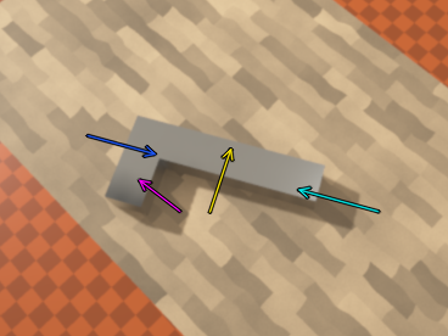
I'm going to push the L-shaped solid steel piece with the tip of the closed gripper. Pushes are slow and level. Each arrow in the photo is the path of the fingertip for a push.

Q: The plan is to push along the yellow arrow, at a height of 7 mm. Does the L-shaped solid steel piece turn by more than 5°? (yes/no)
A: yes
